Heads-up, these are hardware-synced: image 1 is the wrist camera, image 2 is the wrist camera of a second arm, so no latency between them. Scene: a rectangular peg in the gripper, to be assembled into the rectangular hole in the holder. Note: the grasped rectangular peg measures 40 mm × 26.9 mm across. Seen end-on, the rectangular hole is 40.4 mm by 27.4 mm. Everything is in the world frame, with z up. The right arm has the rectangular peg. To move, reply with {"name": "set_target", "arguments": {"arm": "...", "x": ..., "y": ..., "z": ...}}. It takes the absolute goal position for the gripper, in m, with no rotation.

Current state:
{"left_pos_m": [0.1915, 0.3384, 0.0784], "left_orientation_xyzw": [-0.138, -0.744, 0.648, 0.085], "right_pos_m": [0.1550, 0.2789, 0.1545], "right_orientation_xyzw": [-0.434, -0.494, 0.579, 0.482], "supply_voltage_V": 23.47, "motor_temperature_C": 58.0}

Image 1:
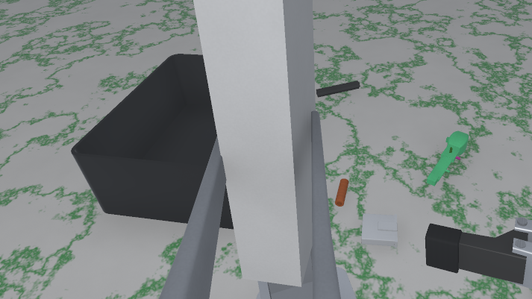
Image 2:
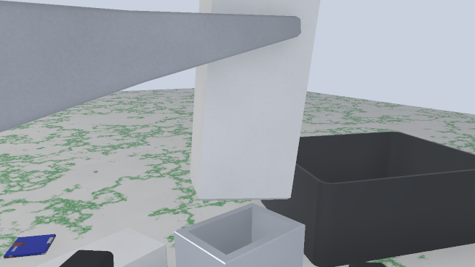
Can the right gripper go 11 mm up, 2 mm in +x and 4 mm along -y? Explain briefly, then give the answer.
Now at [0.1550, 0.2789, 0.1545]
Move by [0.0020, -0.0040, 0.0110]
x: 0.1550 + 0.0020 = 0.1570
y: 0.2789 - 0.0040 = 0.2749
z: 0.1545 + 0.0110 = 0.1655
Answer: {"name": "set_target", "arguments": {"arm": "right", "x": 0.1570, "y": 0.2749, "z": 0.1655}}
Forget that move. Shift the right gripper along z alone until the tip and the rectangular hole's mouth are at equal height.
{"name": "set_target", "arguments": {"arm": "right", "x": 0.1550, "y": 0.2789, "z": 0.1365}}
